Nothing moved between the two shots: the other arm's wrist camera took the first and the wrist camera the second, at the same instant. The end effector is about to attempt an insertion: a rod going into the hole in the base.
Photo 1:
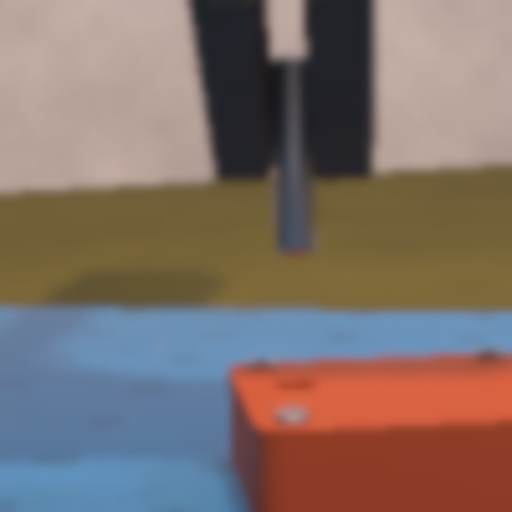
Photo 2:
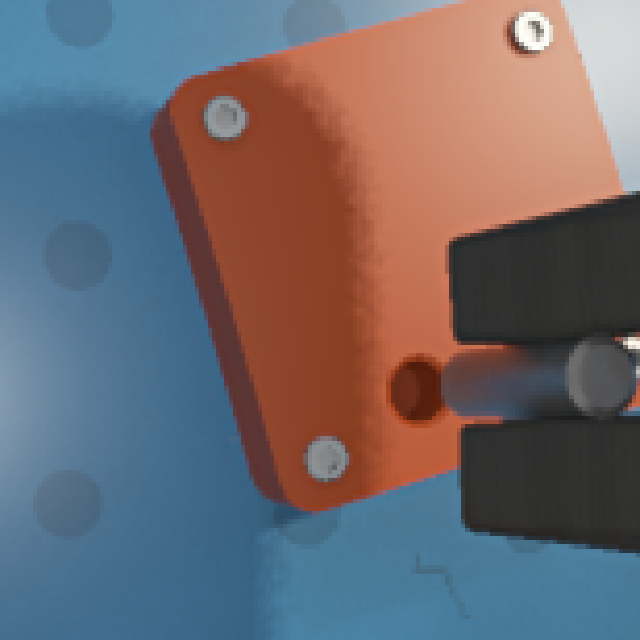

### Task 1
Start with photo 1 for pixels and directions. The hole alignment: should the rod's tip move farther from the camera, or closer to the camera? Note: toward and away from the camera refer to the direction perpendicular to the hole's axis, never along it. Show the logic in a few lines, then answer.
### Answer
Photo 1: tip at (296, 252), hole at (294, 383)
Photo 2: tip at (467, 384), hole at (420, 391)
Let g be the gap along the axis, d the offset away from photo 1's camera, and s the offset to the right in photo 1
s ≈ 0.9 mm
In photo 1 it looks 20.5 mm out along the axis: 0.98 g + 0.21 d = 20.5
In photo 2 it looks 4.8 mm out along the axis: 0.31 g - 0.94 d - 0.15 s = 4.8
Solving: g = 20.6 mm, d = 1.5 mm
Answer: Closer

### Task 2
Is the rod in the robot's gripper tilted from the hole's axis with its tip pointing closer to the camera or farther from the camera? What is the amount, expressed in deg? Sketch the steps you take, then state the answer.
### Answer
If it were straight, the rod would be seen about 82° from end-on
It's seen about 81° from end-on
Its back end leans 82 - 81 = 1° closer to the camera, so its tip points farther from the camera
Answer: 1° farther
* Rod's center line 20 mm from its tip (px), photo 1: (293, 127)
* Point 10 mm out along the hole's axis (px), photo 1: (292, 320)
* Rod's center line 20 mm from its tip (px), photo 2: (549, 379)
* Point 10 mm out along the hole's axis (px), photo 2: (449, 391)
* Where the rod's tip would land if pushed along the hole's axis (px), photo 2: (404, 385)
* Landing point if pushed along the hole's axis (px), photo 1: (300, 381)

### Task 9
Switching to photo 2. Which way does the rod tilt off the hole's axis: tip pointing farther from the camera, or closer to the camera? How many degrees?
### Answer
1° closer
